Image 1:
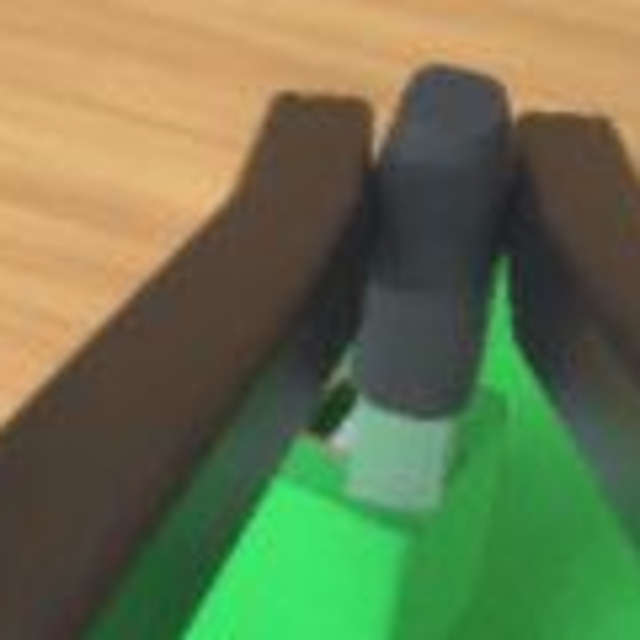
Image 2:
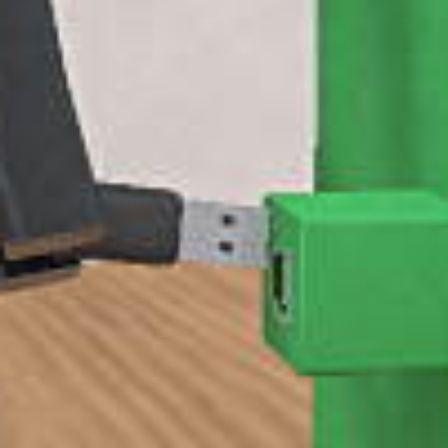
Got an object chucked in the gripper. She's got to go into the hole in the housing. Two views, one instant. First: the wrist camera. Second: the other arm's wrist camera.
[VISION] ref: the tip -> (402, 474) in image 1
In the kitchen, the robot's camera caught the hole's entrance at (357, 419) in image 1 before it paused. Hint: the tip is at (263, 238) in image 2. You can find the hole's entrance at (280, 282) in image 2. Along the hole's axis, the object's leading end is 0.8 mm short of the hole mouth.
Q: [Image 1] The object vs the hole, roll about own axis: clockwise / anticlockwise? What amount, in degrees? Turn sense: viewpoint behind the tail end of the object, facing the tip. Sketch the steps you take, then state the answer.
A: Across its tip, its midline runs from (360, 462) to (444, 485)
Matched to the hole, that would run from (363, 456) to (441, 491)
So it's rolled about 10° anticlockwise
Final answer: Anticlockwise, 10°

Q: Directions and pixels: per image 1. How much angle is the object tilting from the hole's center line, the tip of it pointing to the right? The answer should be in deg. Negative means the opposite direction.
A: 1

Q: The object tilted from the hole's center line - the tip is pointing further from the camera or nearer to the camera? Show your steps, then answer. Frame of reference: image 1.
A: Tip at (402, 474)
30 mm back along its center line: (439, 209)
If it were straight, that would be at (451, 182)
The difference has a component of 26.7 px nearer to the camera
At about 7.56 px/mm, that's 26.7 / 7.56 = 3.5 mm
Its tail end leans asin(3.5 / 30) = 7° that way, so its tip points further from the camera
Final answer: Further

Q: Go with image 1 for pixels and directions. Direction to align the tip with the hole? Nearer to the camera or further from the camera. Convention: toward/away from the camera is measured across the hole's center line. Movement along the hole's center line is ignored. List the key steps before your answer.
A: Image 1: tip at (402, 474), hole at (357, 419)
Image 2: tip at (263, 238), hole at (280, 282)
Let g be the gap along the axis, d the offset away from image 1's camera, and s the offset to the right in image 1
s ≈ 4.5 mm
In image 1 it looks -3.9 mm out along the axis: 0.76 g + 0.65 d - 0.01 s = -3.9
In image 2 it looks -6.0 mm across the axis (down is positive): 0.99 d + 0.15 s = -6.0
Solving: g = 0.7 mm, d = -6.7 mm
Final answer: Further

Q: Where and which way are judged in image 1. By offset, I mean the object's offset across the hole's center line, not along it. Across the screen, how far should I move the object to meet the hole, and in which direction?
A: 4.5 mm to the left

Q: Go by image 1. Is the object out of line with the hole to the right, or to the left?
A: right
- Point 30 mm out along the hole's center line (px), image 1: (401, 132)
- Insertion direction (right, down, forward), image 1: [-0.15, 0.85, 0.50]
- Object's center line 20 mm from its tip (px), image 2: (113, 222)
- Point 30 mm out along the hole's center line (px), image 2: (47, 289)
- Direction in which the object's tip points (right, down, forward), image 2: [0.91, 0.05, 0.41]
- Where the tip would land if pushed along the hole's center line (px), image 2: (268, 238)
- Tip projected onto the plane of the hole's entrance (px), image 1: (401, 480)
